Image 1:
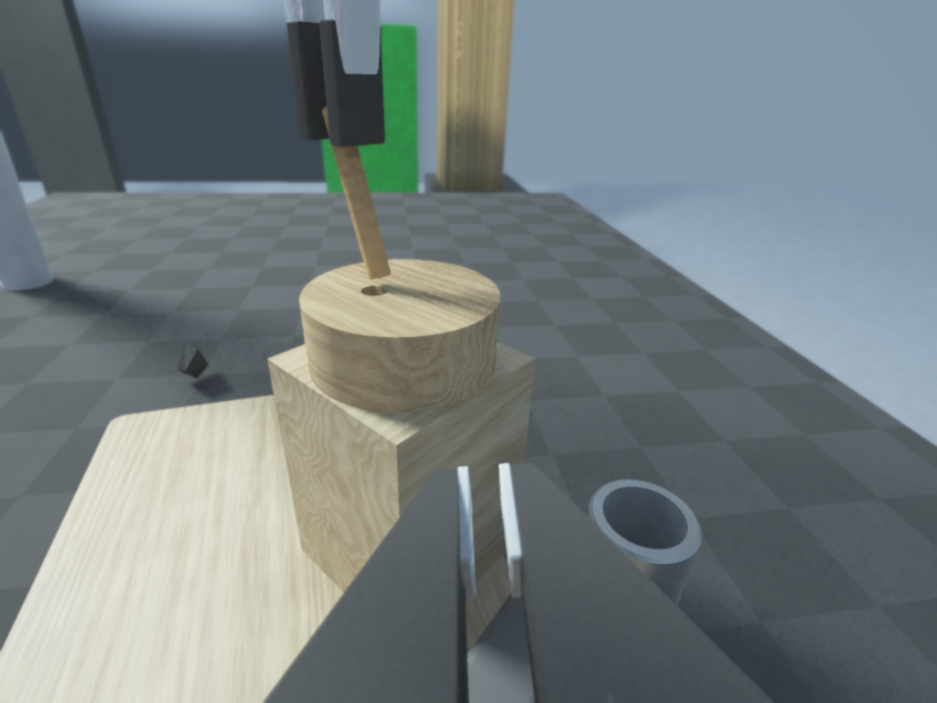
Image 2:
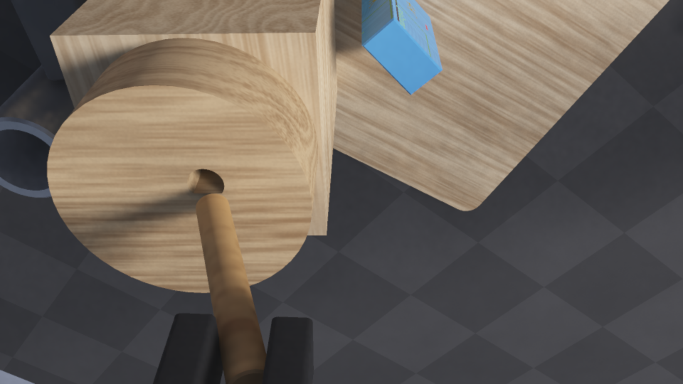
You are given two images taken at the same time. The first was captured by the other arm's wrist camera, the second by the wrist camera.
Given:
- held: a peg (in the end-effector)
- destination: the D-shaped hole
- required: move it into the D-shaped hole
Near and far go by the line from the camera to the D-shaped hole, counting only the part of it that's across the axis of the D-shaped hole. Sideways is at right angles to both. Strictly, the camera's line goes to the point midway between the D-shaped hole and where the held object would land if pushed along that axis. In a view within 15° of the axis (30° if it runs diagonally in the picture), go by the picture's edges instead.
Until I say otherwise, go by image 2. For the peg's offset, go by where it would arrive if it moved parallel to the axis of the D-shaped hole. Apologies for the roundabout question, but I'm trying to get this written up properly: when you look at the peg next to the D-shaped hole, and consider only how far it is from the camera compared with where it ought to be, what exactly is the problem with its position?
It's too far from the camera

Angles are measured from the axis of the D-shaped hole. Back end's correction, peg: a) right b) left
b

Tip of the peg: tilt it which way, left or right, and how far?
17° to the right

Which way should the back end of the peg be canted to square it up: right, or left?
It should be canted left.

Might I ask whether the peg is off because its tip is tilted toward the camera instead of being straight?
No

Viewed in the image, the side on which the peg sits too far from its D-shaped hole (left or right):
Right

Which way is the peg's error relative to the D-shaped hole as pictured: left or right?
Right

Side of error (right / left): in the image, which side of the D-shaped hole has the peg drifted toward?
Right
